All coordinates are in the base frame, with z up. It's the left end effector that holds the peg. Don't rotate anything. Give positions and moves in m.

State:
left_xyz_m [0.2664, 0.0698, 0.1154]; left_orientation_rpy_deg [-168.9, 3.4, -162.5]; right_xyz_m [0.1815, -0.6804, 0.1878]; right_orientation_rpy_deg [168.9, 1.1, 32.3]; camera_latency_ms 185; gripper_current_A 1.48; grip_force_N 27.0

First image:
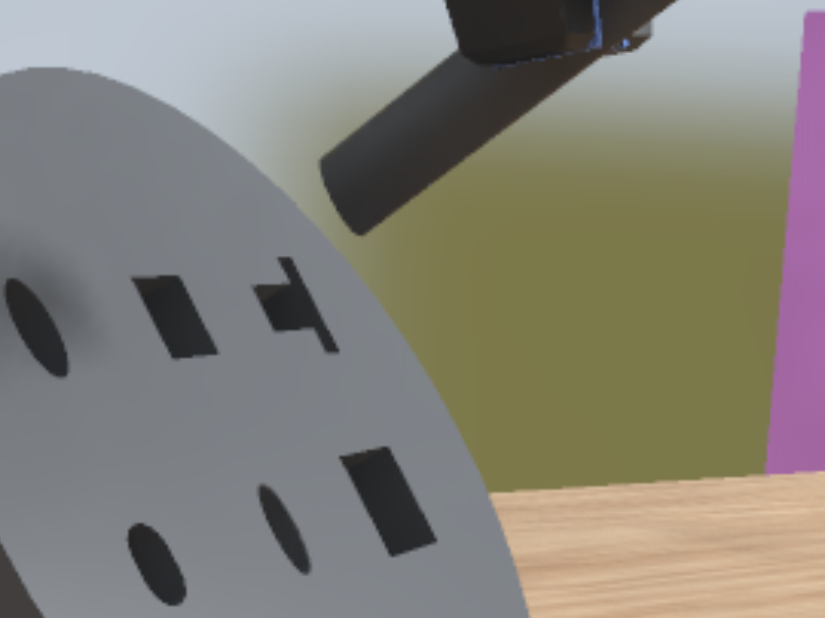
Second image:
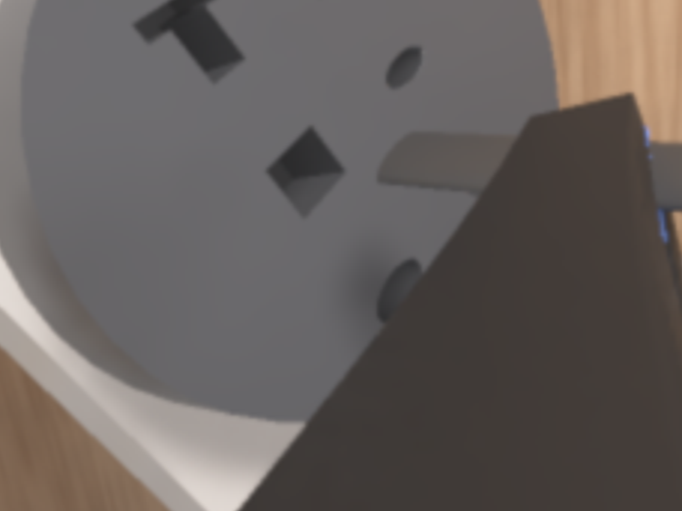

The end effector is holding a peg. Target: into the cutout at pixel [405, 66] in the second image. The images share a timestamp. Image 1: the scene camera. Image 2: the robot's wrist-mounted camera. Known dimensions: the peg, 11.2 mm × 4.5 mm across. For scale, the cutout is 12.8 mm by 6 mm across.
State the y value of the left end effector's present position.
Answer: 0.0698
